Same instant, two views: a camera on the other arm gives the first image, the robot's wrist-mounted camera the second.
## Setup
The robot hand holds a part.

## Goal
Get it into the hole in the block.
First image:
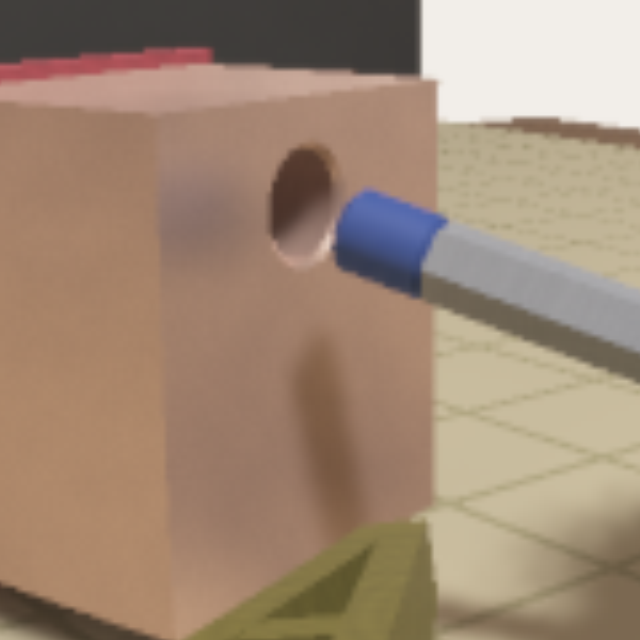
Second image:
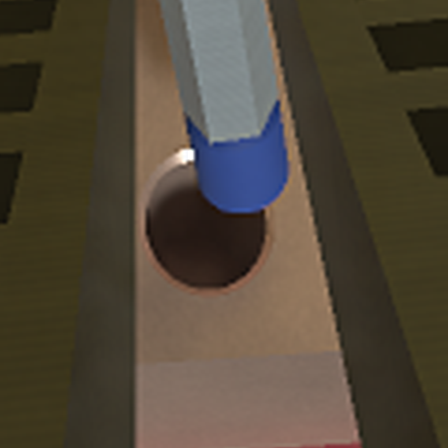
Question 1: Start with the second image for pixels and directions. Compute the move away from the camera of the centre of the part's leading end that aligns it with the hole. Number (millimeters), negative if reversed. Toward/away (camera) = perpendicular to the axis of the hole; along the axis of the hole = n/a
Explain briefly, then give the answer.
The second image: leading end at [243, 174], hole at [206, 218]
The first image: leading end at [349, 227], hole at [307, 205]
Let g be the gap along the axis, d the offset away from the second image's camera, and s the offset to the right in the second image
s ≈ 3.5 mm
In the second image it looks 5.3 mm out along the axis: 0.33 g + 0.94 d - 0.03 s = 5.3
In the first image it looks 5.6 mm out along the axis: 0.81 g - 0.05 d - 0.59 s = 5.6
Solving: g = 9.6 mm, d = 2.4 mm
=> -2.4

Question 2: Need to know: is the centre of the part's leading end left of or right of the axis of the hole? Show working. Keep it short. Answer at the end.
Leading end at [243, 174], hole at [206, 218]
Gap along the axis ≈ 9.6 mm
Pushed straight in, it lands at [237, 205]
Its miss has a component of 28.6 px right
Scale that way ≈ 8.25 px/mm
Offset = 28.6 / 8.25 = 3.5 mm
=> Right

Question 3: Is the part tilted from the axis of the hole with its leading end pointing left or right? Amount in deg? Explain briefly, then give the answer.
Leading end at [243, 174]
20 mm back along its center line: [222, 57]
If it were straight, that would be at [258, 99]
The difference has a component of 43.3 px left
At about 9.4 px/mm, that's 43.3 / 9.4 = 4.6 mm
Its rear end leans asin(4.6 / 20) = 13° that way, so its leading end points right
=> Right, 13 deg

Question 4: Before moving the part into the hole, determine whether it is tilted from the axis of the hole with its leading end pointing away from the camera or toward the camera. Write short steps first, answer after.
Leading end at [243, 174]
20 mm back along its center line: [222, 57]
If it were straight, that would be at [258, 99]
The difference has a component of 36.4 px away from the camera
At about 9.02 px/mm, that's 36.4 / 9.02 = 4.0 mm
Its rear end leans asin(4.0 / 20) = 12° that way, so its leading end points toward the camera
=> Toward
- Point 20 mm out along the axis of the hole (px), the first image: [435, 221]
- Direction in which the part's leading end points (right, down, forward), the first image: [-0.91, -0.33, 0.25]
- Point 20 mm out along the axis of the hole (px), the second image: [216, 150]
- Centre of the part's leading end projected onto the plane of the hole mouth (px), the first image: [289, 219]

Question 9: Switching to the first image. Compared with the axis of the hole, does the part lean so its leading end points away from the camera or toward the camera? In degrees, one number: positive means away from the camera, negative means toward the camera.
-13

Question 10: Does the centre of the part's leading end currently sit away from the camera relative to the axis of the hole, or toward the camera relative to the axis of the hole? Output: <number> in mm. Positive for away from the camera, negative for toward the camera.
-3.6
